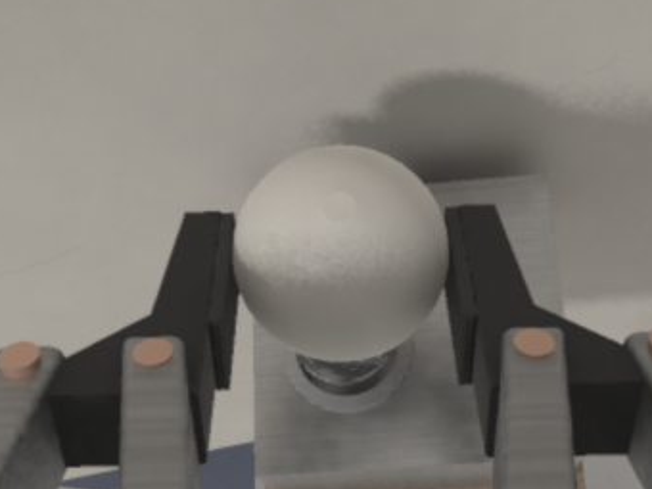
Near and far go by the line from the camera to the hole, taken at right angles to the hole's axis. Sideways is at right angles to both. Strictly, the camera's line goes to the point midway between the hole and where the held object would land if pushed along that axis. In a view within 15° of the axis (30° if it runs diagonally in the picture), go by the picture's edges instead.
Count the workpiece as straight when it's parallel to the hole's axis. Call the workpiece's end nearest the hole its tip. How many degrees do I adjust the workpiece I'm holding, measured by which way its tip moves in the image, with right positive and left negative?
6°
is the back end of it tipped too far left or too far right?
right
